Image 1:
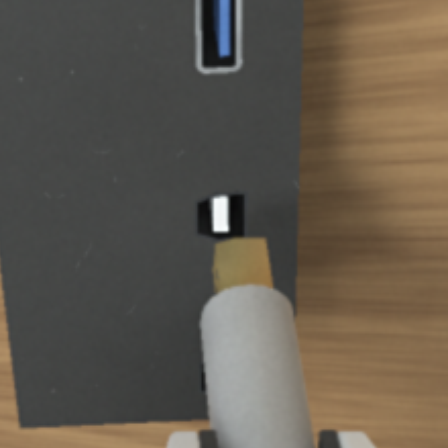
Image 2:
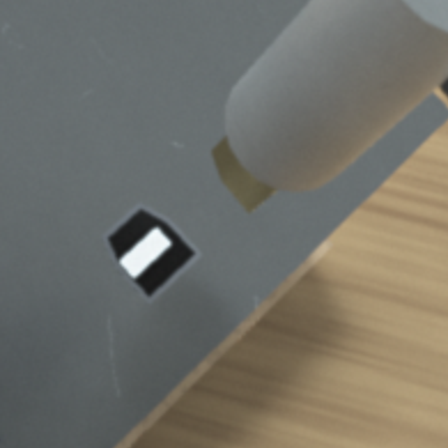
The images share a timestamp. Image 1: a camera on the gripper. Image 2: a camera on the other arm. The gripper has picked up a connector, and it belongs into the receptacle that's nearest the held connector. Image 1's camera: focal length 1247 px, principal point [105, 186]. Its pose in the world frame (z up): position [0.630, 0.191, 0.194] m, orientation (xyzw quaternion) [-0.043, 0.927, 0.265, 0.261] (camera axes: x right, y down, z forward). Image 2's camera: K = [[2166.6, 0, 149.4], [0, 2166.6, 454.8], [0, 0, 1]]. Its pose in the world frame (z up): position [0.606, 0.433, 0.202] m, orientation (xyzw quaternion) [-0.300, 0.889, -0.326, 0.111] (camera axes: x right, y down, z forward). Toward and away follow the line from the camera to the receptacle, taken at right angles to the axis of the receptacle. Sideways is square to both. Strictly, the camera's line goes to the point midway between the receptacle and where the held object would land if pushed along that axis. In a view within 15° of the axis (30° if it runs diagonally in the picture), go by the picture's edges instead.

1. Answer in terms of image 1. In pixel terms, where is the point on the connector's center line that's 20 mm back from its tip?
[251, 361]

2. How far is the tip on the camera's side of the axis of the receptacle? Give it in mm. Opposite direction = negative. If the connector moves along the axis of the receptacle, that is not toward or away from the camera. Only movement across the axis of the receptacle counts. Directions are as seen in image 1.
+4.1

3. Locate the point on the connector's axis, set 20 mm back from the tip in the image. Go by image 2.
[321, 95]

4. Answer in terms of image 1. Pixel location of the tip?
[238, 255]

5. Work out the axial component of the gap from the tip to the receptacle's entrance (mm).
17.6

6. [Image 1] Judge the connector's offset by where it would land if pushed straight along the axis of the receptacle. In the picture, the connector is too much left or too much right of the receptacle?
Too much right

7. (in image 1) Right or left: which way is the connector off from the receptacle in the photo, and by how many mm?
Right, 1.7 mm

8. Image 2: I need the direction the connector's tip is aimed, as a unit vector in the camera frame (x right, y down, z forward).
[-0.27, 0.19, 0.94]

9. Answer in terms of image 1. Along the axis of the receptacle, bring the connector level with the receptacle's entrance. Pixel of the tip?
[228, 194]

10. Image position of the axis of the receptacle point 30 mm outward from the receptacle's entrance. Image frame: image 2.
[276, 122]

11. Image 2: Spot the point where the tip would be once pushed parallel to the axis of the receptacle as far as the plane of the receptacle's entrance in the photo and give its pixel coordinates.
[179, 235]

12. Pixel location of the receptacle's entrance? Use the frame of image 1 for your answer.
[221, 217]

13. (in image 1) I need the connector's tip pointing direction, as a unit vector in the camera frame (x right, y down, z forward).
[-0.01, -0.68, 0.74]

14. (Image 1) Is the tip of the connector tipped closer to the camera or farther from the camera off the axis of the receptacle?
Closer

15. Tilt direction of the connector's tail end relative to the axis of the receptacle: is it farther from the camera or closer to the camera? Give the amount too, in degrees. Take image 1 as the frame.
12° farther

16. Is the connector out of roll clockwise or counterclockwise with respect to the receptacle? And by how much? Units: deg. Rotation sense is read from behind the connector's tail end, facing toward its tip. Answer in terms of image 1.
3° clockwise

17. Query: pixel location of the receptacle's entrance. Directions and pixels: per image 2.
[148, 249]

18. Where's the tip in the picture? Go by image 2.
[252, 164]

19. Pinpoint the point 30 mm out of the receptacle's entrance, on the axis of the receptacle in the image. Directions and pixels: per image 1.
[238, 330]
